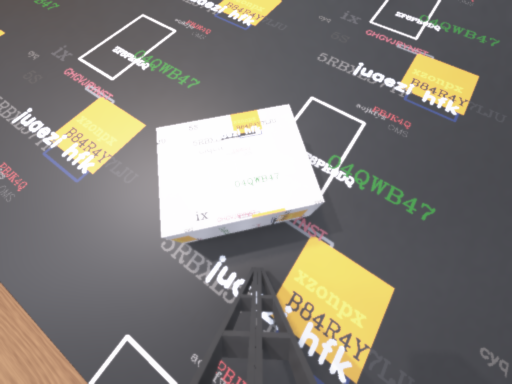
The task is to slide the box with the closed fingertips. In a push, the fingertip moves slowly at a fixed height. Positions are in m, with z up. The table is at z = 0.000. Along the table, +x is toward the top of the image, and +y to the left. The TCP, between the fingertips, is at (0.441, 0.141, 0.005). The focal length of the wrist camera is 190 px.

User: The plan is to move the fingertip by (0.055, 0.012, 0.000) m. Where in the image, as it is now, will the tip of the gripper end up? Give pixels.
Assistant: (242, 195)

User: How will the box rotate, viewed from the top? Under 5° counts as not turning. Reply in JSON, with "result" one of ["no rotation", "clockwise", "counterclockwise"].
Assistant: {"result": "no rotation"}

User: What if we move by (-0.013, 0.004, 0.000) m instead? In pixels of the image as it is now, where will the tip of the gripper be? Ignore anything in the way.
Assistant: (251, 292)
